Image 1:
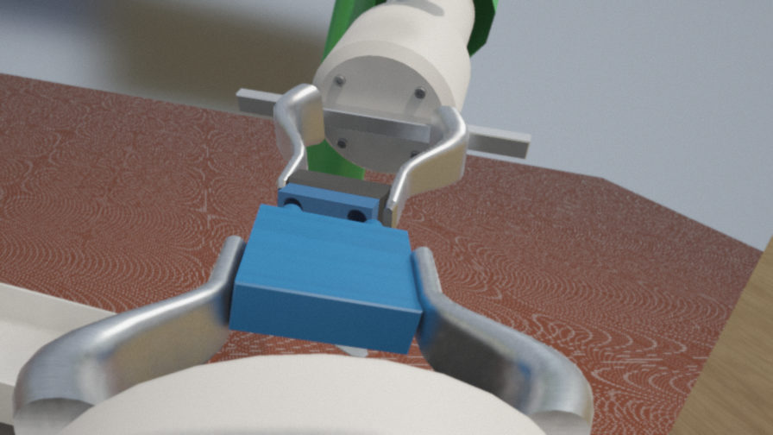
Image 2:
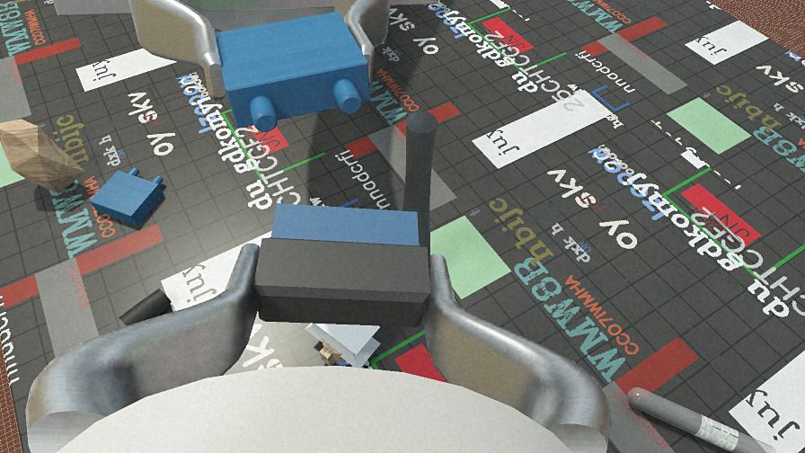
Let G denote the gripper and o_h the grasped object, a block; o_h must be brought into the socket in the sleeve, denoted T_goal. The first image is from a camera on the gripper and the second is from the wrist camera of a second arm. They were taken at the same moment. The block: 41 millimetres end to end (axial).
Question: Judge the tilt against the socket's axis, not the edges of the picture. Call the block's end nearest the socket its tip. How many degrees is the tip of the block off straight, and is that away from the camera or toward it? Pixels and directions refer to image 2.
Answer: 8°, toward the camera
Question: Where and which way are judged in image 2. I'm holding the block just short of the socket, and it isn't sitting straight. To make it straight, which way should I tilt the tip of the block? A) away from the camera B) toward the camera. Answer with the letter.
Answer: A
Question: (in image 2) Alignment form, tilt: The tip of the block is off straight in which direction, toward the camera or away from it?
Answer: The tip is off straight by 8° toward the camera.
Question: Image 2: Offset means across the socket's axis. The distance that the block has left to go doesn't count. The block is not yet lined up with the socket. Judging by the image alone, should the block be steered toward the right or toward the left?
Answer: Toward the right
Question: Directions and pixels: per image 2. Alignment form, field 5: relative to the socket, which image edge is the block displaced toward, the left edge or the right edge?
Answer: Left edge
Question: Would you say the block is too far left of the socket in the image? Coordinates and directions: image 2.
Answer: Yes
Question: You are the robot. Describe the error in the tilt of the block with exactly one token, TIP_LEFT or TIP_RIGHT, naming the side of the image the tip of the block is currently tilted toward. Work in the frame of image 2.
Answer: TIP_RIGHT
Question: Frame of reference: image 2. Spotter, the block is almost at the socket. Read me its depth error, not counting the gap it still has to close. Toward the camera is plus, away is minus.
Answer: +9.0 mm
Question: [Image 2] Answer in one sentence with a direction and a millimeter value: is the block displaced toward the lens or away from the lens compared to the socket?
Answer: It is displaced 9.0 mm toward the lens.
